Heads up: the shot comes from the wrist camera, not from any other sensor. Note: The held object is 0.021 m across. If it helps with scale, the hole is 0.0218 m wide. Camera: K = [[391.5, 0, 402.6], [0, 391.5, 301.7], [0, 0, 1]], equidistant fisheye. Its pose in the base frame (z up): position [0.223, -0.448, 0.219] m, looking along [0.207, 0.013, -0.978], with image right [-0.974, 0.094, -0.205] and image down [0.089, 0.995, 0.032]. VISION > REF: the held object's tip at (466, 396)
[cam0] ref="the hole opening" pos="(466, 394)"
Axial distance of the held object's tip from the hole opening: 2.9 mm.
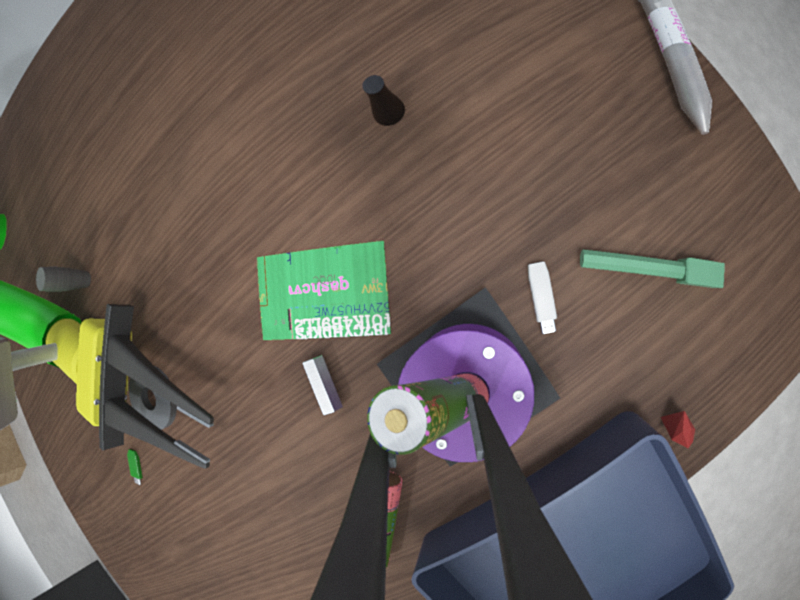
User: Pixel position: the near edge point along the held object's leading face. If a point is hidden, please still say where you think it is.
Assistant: (471, 374)

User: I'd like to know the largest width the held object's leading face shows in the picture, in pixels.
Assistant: 45

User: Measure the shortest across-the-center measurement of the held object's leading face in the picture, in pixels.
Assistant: 43

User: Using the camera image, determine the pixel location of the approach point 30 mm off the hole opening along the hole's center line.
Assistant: (463, 414)

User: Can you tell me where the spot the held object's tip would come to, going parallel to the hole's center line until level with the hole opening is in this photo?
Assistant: (466, 394)

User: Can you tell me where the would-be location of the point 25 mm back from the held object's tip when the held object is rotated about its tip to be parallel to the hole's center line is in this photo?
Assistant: (463, 413)

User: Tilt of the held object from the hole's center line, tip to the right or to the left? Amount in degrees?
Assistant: 15° right

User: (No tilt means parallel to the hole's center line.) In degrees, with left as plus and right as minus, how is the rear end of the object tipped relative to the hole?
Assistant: +15°

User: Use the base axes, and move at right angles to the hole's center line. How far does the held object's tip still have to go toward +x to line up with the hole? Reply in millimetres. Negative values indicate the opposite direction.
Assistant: 0.0

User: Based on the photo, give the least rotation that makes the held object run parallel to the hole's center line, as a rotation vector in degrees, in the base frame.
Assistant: [-10, -14, 0]

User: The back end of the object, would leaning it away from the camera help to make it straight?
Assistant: Yes

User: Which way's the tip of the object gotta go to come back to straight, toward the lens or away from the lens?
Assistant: Toward

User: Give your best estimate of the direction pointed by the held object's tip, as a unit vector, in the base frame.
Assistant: [-0.23, 0.17, -0.96]
